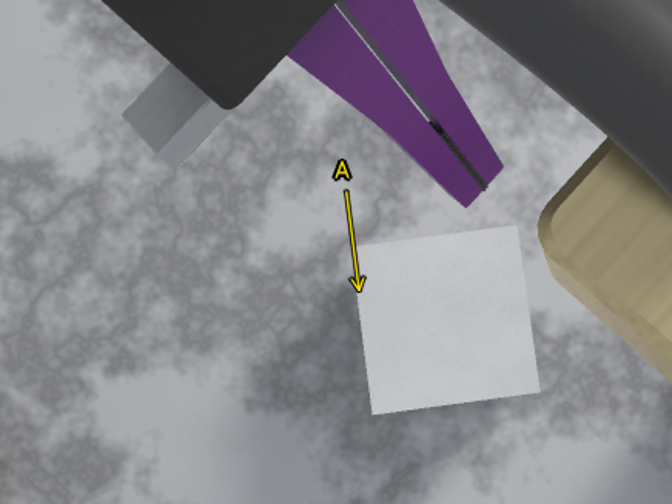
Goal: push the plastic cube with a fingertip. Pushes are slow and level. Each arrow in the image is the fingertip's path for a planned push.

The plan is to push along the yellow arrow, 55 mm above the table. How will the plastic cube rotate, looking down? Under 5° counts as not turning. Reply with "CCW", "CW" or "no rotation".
CCW
